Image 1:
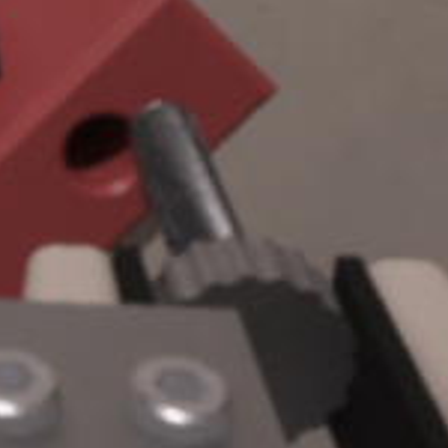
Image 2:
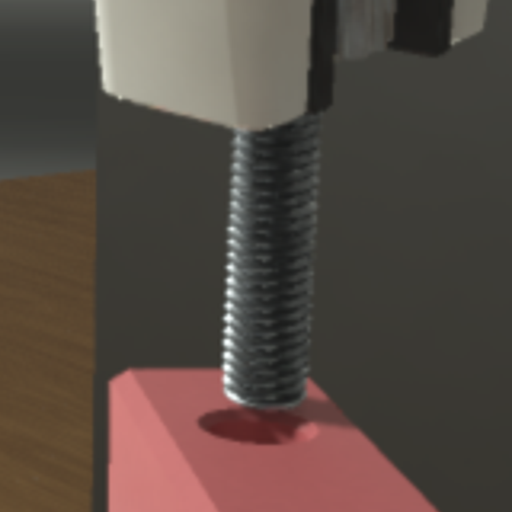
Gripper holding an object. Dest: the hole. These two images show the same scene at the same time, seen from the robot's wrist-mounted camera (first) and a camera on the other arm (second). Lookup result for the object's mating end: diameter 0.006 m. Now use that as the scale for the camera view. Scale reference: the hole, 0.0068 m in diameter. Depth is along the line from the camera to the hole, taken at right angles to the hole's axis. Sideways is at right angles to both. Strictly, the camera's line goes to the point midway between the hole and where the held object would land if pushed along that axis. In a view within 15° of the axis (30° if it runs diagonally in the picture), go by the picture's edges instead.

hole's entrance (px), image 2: (257, 425)
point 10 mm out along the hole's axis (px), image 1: (141, 206)
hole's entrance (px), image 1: (103, 154)
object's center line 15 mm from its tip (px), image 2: (273, 198)
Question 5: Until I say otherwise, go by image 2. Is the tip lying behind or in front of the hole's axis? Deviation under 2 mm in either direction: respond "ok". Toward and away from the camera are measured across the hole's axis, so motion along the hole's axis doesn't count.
behind
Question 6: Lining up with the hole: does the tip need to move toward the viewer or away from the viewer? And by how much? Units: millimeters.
toward, 5.5 mm
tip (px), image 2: (264, 393)
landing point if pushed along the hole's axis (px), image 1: (159, 126)
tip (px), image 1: (162, 130)
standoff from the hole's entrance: 0.7 mm
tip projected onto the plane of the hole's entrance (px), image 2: (264, 403)
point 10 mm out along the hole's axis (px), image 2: (260, 283)
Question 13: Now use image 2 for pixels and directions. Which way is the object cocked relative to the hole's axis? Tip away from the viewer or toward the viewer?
away
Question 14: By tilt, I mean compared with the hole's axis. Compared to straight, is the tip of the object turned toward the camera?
No
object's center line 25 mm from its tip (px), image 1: (228, 305)
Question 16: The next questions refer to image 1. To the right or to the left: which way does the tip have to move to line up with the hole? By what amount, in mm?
left, 5.4 mm
